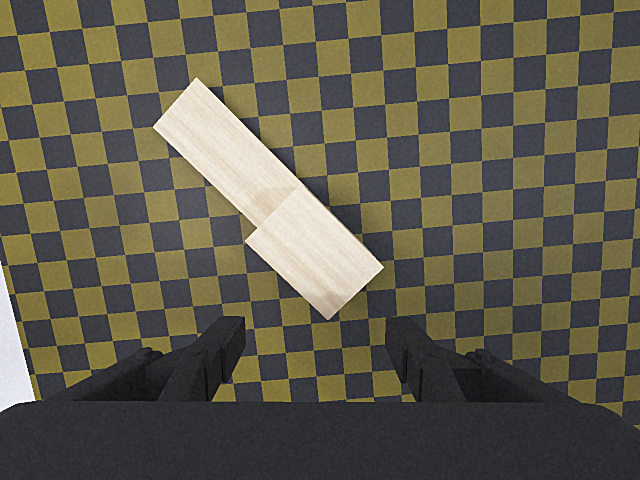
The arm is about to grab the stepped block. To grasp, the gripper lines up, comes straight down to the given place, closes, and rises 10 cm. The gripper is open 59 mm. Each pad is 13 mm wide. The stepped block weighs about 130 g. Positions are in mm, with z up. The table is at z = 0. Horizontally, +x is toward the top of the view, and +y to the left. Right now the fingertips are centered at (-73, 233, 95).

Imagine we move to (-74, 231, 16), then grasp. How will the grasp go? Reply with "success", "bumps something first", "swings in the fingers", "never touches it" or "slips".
slips

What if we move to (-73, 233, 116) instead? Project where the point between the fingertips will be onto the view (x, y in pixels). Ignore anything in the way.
(312, 357)

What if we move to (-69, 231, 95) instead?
(318, 323)
